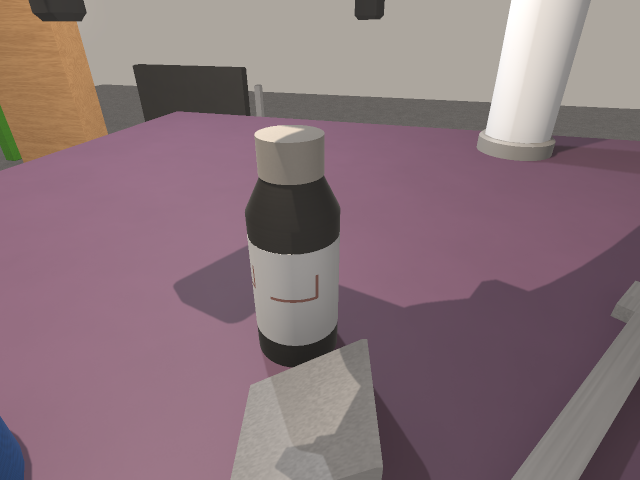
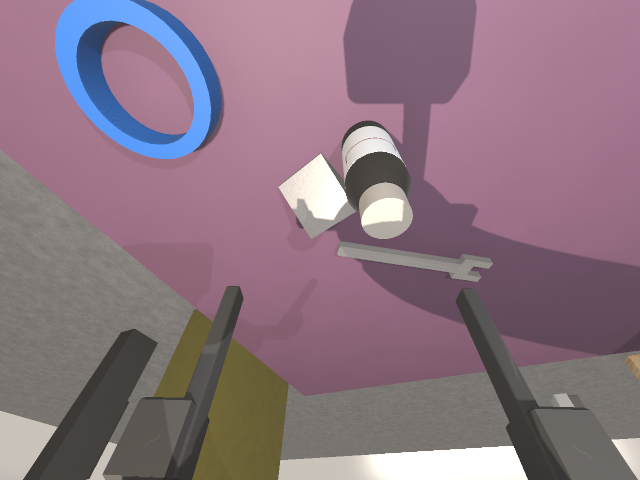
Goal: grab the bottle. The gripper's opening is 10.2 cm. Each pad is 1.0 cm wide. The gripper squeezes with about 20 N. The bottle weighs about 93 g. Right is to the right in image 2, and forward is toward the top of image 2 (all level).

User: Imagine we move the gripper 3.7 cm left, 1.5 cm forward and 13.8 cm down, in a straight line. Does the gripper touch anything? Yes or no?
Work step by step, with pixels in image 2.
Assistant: Path of the gripper's tip: (348, 292) to (297, 149)
Height above the table: 15.0 cm to 1.2 cm
After 6.0 cm, a finger hits the bottle at (403, 208).
Answer: Yes
